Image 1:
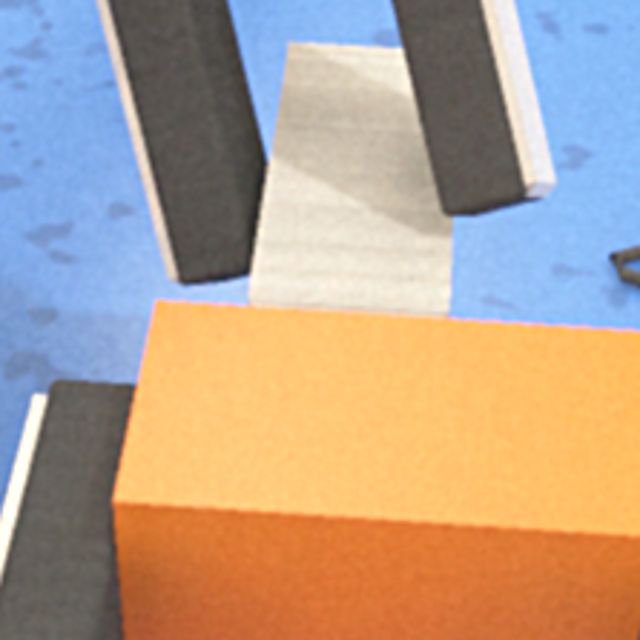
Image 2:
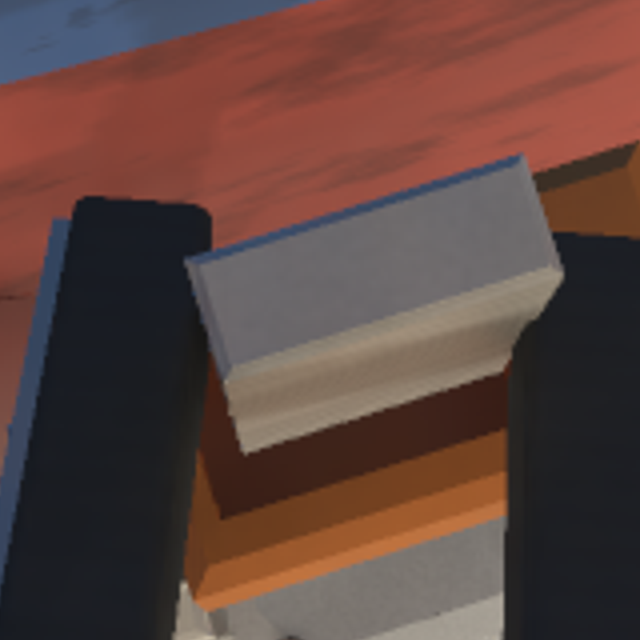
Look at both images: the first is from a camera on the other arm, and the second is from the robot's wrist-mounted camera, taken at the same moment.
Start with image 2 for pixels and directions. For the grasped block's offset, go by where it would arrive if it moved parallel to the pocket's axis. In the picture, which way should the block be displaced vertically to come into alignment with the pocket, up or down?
Down
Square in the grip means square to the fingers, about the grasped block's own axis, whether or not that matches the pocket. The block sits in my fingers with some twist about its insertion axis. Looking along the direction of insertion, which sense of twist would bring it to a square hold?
Clockwise
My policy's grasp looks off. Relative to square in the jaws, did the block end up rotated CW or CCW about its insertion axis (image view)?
CCW
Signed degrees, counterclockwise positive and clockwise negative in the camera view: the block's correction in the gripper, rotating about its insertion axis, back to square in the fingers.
-22°
